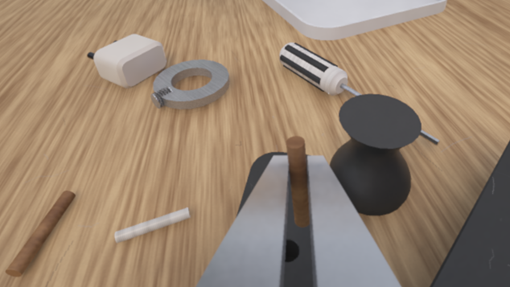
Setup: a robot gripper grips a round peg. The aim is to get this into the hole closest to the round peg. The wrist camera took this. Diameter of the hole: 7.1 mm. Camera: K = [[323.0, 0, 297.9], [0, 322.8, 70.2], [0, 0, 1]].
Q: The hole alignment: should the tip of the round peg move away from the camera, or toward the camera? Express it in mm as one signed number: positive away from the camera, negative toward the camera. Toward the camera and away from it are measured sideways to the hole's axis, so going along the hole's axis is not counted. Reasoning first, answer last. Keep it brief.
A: Tip at [302, 220], hole at [288, 250]
Gap along the axis ≈ 12.3 mm
Pushed straight in, it lands at [302, 241]
Its miss has a component of 8.5 px away from the camera
Scale that way ≈ 3.03 px/mm
Offset = 8.5 / 3.03 = 2.8 mm
So: -2.8

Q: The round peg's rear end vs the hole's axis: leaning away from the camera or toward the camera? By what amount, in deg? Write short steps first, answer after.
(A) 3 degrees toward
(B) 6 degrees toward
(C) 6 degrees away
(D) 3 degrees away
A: Tip at [302, 220]
30 mm back along its center line: [295, 145]
If it were straight, that would be at [303, 153]
The difference has a component of 9.1 px away from the camera
At about 2.83 px/mm, that's 9.1 / 2.83 = 3.2 mm
Its rear end leans asin(3.2 / 30) = 6° that way, so its tip points toward the camera
So: C

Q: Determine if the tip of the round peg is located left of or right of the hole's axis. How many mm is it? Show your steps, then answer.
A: Tip at [302, 220], hole at [288, 250]
Gap along the axis ≈ 12.3 mm
Pushed straight in, it lands at [302, 241]
Its miss has a component of 14.4 px right
Scale that way ≈ 3.02 px/mm
Offset = 14.4 / 3.02 = 4.8 mm
So: Right, 4.8 mm

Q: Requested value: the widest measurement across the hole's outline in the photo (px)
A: 22 px

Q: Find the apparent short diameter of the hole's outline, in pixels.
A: 21 px

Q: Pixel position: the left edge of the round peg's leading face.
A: [294, 220]

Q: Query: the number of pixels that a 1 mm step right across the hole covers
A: 3.1

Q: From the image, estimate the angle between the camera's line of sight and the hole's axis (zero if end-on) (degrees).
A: 28 degrees

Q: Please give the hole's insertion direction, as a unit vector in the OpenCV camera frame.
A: [0.00, 0.83, 0.55]

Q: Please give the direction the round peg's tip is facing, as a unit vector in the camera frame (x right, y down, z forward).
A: [0.07, 0.89, 0.46]

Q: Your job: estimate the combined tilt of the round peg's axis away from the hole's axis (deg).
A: 7 degrees
